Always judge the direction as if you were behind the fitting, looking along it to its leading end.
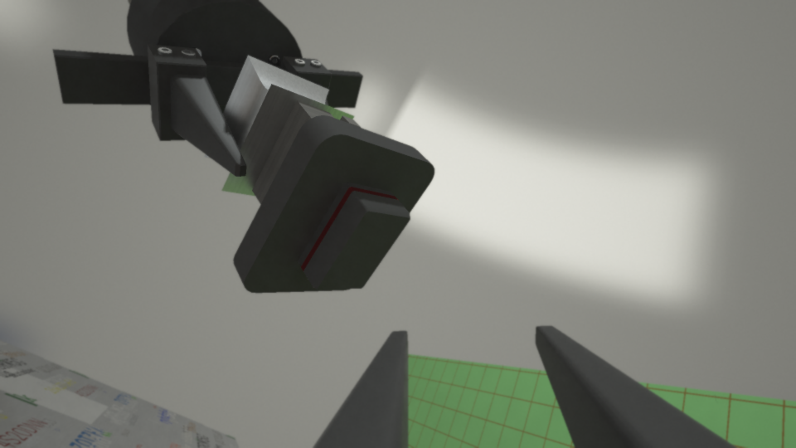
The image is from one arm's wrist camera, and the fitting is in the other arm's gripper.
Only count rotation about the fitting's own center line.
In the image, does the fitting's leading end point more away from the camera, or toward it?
toward

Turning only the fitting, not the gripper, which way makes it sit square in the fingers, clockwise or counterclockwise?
clockwise
